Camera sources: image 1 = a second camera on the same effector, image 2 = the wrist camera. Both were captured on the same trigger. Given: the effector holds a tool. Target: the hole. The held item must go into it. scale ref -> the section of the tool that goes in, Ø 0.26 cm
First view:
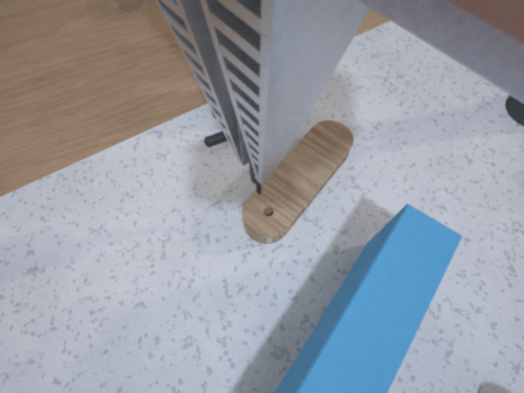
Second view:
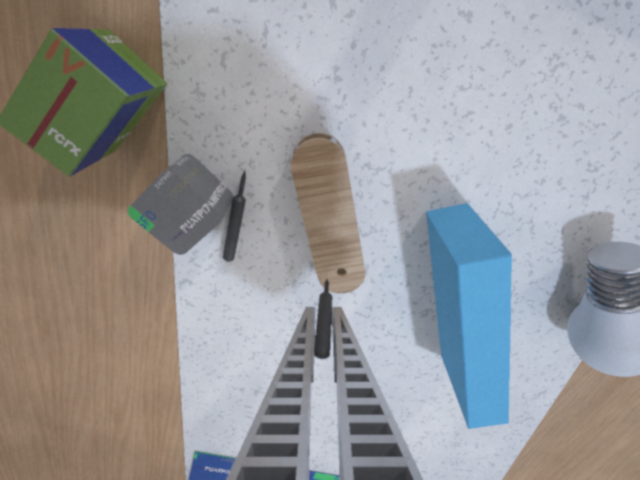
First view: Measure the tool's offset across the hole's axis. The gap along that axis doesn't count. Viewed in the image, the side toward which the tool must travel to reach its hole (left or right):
Right
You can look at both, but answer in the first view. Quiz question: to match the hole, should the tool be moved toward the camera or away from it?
Toward it
